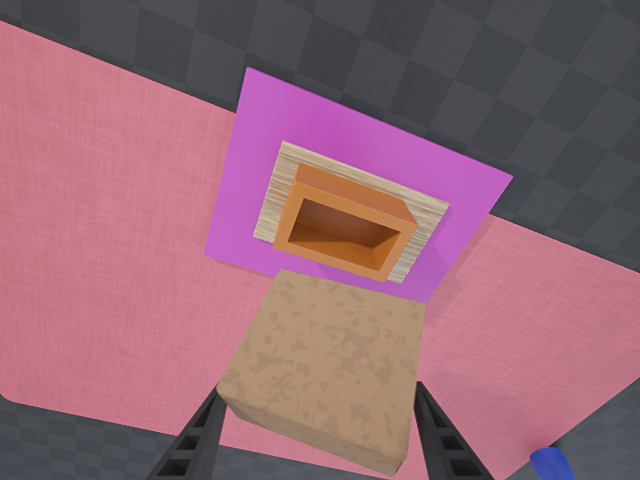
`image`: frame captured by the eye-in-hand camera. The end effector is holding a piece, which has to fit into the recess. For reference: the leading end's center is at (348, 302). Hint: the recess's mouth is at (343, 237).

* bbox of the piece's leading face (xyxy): [283, 268, 422, 335]
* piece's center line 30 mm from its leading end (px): (319, 394)
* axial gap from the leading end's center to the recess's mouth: 48.5 mm
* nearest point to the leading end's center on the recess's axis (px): (353, 306)
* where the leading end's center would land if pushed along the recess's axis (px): (340, 233)

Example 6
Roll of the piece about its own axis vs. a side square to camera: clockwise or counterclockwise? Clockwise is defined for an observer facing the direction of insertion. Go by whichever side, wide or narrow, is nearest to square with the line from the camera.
counterclockwise

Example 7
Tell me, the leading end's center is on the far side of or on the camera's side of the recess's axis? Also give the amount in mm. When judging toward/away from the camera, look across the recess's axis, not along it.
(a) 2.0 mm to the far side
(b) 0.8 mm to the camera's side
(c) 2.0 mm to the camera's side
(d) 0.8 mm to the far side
c

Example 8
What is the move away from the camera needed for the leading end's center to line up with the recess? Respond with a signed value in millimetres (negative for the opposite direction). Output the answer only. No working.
+2.0

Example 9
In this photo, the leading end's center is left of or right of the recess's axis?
left

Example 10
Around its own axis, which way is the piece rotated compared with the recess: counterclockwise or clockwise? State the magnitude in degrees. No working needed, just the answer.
counterclockwise, 21 degrees

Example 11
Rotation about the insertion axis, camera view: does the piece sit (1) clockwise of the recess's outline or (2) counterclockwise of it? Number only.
2

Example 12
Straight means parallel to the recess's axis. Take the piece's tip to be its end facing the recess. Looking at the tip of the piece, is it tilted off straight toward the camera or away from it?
Toward

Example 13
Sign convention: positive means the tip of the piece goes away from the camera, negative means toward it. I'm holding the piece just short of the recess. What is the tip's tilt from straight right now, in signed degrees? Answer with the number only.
-14

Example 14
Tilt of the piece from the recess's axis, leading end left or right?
right

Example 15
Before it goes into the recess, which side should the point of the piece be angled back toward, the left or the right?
It should be angled back toward the left.
